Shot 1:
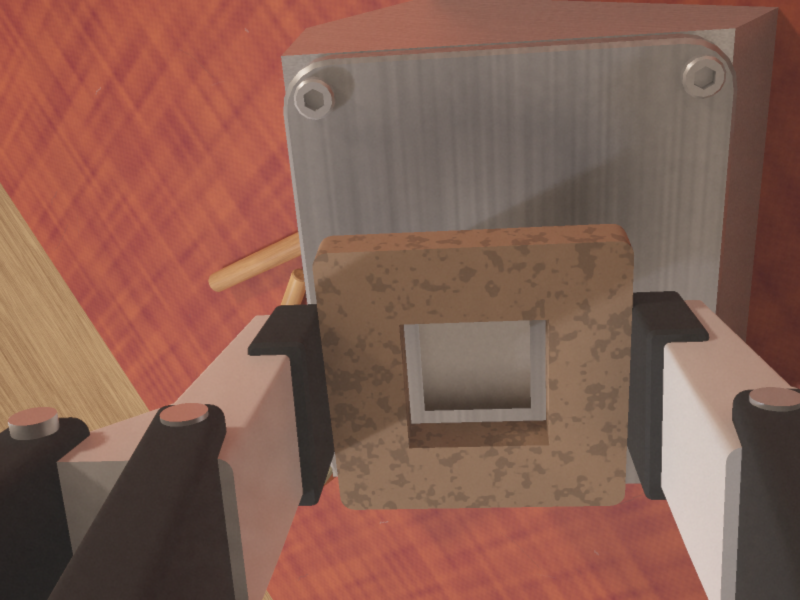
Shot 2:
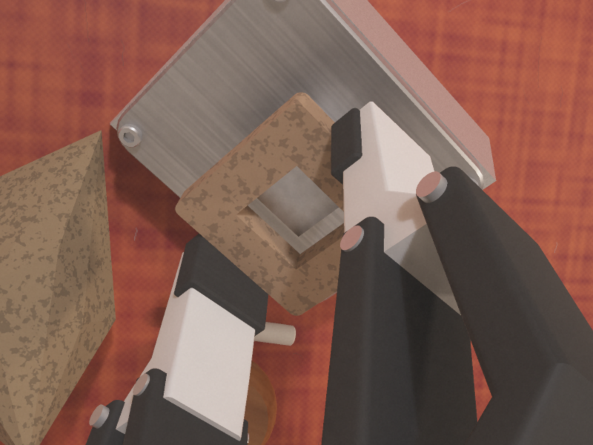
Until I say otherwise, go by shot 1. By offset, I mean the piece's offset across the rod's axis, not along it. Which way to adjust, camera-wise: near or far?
Far.
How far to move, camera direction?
1 mm away from the camera.
